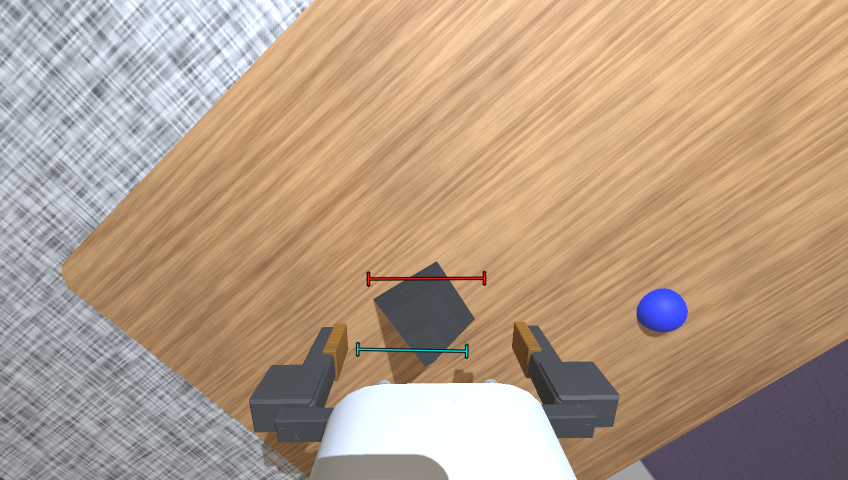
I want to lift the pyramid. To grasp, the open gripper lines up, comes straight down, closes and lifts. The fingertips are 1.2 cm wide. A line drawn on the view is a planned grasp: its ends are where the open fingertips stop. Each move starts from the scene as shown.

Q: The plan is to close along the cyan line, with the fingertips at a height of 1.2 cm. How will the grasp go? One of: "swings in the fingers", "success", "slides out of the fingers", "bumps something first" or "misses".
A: slides out of the fingers

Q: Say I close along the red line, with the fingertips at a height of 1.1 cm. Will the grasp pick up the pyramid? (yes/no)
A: no
